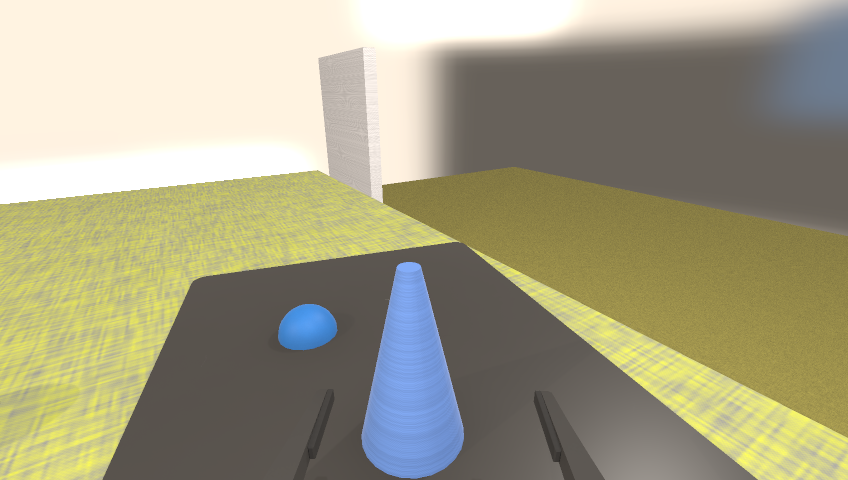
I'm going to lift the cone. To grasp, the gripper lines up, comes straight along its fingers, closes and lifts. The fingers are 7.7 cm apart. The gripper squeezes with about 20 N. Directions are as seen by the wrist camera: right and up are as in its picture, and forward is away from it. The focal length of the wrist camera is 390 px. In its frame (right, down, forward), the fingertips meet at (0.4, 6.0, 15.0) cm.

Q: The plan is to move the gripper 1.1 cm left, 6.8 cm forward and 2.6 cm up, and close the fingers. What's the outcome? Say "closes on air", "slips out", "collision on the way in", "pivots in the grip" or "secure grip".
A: secure grip

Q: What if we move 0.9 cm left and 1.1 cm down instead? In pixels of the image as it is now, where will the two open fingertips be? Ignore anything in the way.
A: (310, 422) and (510, 424)

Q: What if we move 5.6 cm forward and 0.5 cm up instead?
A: (358, 341) and (503, 342)
